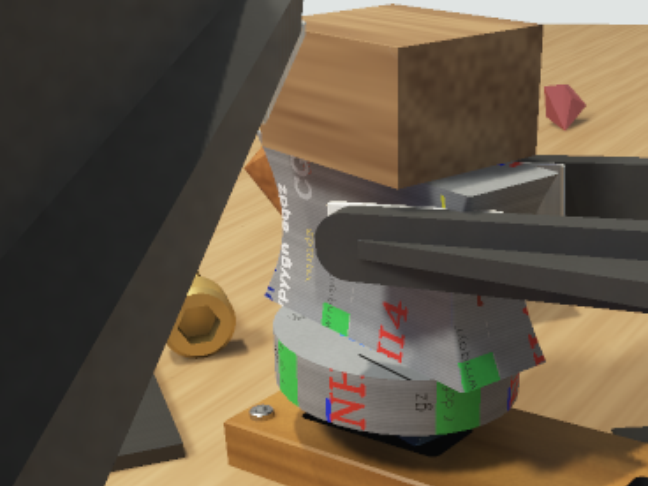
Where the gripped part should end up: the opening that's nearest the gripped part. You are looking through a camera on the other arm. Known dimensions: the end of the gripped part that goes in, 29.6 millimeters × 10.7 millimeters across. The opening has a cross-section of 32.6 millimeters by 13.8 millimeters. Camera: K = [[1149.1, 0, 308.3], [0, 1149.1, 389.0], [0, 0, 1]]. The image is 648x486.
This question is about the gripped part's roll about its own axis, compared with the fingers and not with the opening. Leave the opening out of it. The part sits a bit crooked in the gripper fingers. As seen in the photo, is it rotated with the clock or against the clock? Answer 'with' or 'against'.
with

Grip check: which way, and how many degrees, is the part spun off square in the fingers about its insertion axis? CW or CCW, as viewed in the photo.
CW 25°

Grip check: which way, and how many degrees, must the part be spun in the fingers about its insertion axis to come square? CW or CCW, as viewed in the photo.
CCW 25°

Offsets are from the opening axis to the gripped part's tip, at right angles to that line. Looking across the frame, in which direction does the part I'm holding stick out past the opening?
To the right.

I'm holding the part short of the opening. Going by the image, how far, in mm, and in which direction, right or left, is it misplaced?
1.8 mm, right

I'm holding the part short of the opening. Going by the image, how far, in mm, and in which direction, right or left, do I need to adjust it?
1.8 mm, left

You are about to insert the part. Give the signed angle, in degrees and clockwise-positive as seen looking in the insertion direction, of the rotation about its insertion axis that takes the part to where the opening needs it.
-14°

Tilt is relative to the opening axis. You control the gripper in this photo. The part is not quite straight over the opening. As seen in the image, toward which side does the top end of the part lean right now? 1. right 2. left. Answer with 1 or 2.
1

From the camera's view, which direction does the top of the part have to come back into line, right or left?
Left

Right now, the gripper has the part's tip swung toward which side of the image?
Left
